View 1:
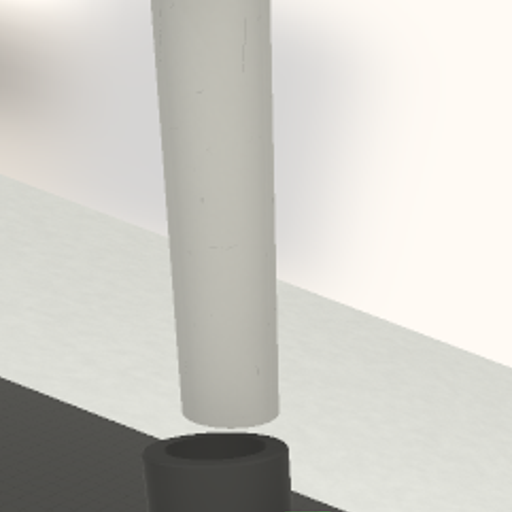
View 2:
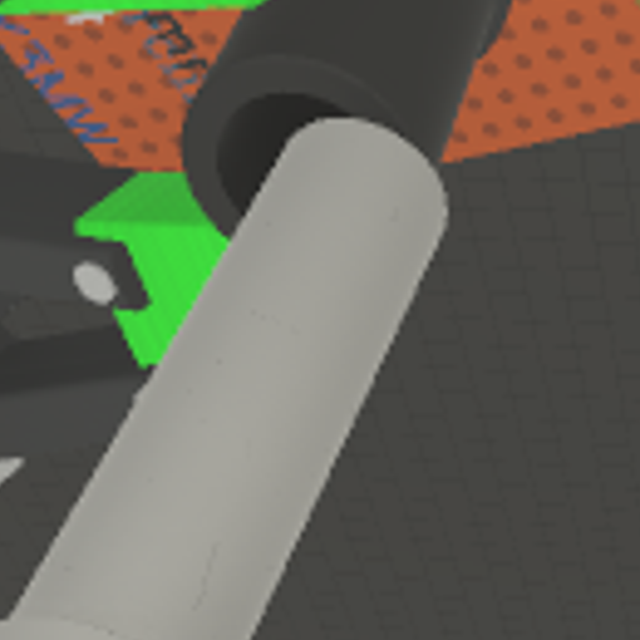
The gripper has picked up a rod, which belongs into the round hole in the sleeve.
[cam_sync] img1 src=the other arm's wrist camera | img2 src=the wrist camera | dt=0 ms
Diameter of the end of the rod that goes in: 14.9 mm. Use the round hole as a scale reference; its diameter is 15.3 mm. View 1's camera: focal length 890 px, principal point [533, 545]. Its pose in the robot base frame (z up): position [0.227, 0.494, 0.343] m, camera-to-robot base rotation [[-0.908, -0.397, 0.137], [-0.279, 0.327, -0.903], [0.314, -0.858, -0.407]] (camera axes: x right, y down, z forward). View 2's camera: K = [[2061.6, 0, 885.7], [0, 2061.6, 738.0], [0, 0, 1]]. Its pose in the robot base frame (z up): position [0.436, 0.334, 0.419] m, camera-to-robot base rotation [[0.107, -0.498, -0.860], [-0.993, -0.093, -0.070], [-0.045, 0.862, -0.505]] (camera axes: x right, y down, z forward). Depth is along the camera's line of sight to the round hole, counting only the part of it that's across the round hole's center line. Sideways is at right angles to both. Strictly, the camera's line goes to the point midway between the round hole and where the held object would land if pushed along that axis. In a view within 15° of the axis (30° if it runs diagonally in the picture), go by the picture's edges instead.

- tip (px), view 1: [231, 411]
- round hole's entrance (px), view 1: [216, 447]
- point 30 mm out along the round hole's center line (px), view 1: [198, 244]
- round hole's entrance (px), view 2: [303, 173]
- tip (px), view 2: [364, 193]
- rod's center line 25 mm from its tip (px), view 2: [269, 371]
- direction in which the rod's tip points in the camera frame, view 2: [0.14, -0.74, 0.65]
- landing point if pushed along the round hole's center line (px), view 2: [373, 169]
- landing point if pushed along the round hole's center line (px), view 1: [233, 438]

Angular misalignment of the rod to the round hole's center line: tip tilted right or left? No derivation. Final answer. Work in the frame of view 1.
left

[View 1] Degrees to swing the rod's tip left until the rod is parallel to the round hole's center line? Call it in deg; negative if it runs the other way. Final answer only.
-2

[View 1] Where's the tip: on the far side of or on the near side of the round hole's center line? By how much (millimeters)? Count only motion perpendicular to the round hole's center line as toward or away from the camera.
far side, 6 mm

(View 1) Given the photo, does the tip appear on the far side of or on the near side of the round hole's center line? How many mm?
far side, 6 mm

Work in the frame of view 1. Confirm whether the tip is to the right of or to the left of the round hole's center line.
right

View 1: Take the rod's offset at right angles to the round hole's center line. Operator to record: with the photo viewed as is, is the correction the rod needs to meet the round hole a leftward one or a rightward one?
Leftward

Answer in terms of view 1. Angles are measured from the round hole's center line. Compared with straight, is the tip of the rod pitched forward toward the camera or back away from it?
The tip is pitched back away from the camera.

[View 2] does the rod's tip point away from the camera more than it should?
no

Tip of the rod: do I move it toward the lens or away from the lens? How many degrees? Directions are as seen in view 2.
Away from the lens, 9°

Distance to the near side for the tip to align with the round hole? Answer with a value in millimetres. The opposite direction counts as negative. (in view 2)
-4
